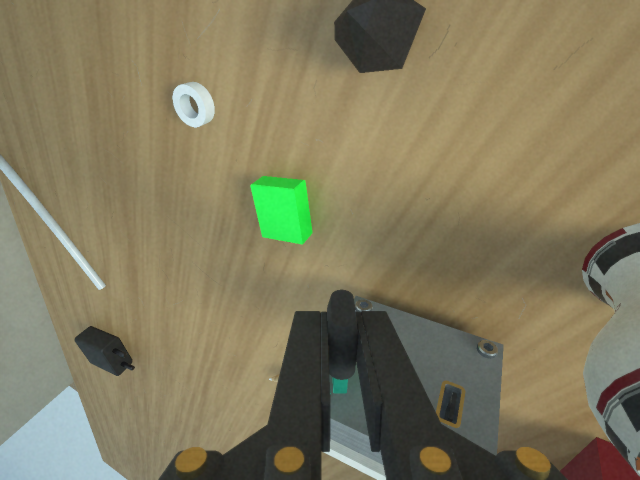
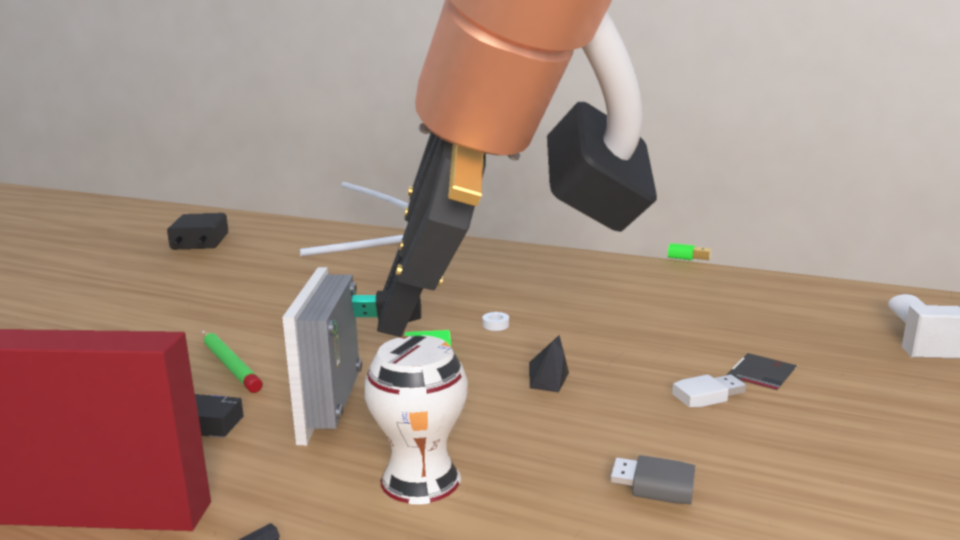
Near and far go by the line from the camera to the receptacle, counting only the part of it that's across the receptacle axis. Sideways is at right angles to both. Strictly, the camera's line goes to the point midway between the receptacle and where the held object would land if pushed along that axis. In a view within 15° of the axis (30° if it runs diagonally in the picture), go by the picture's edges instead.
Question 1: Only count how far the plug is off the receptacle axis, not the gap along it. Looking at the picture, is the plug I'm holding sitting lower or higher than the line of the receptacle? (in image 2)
higher
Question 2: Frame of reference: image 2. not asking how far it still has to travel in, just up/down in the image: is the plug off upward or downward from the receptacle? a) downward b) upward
b
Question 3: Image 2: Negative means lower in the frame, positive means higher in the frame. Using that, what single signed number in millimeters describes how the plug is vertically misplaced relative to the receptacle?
+21.3 mm
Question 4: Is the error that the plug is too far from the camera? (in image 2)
Yes
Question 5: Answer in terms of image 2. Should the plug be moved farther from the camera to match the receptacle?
No
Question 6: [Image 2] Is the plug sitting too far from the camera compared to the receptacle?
Yes
